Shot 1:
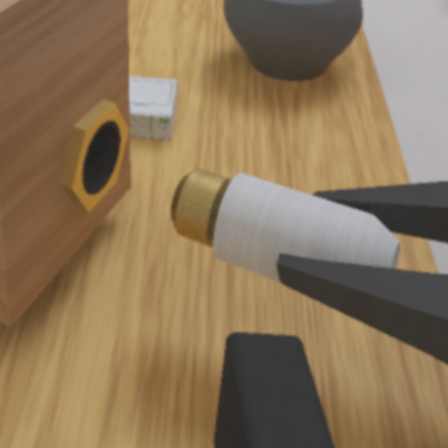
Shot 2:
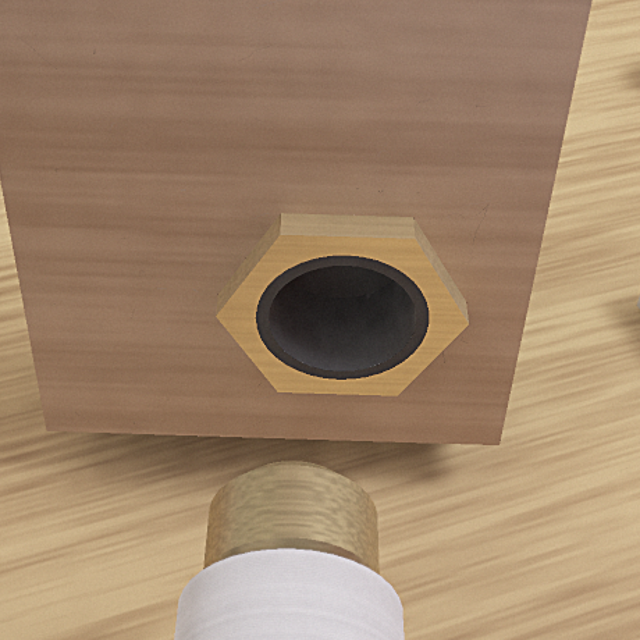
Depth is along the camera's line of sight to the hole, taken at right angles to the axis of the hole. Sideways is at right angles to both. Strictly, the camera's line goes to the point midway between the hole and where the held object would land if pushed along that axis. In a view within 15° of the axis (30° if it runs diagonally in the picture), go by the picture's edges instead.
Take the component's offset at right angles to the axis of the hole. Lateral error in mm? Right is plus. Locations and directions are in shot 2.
-5.5 mm
